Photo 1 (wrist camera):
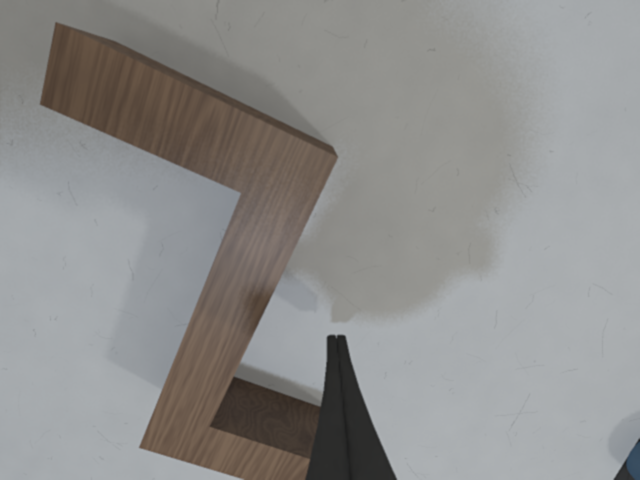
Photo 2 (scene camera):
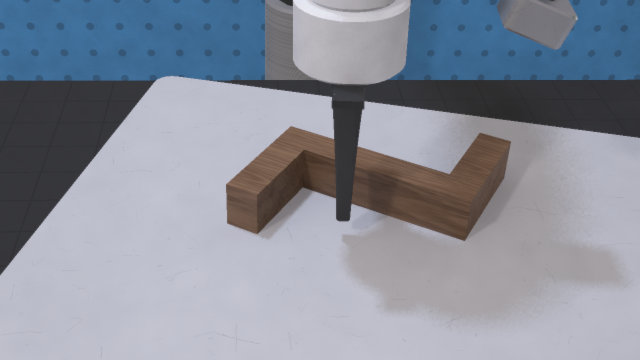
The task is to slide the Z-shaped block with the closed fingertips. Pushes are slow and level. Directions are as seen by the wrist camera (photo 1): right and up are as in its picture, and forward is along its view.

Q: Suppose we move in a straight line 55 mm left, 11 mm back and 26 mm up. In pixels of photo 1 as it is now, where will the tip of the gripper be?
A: (210, 288)

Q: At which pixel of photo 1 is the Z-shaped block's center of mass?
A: (232, 302)

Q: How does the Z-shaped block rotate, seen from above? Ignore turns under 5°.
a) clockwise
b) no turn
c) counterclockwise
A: b

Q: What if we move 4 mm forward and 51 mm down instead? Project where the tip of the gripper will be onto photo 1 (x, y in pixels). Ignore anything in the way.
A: (335, 446)
